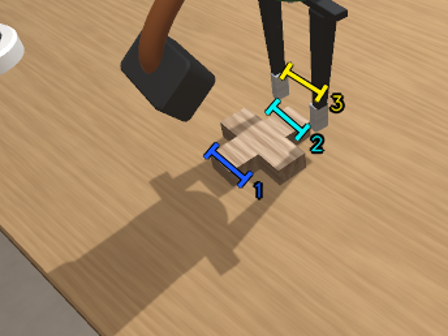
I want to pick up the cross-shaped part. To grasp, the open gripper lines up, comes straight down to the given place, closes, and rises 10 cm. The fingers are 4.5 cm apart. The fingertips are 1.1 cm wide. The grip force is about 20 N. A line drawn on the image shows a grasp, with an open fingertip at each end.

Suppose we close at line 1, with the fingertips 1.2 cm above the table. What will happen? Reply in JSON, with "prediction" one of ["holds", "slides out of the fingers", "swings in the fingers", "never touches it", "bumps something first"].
{"prediction": "holds"}
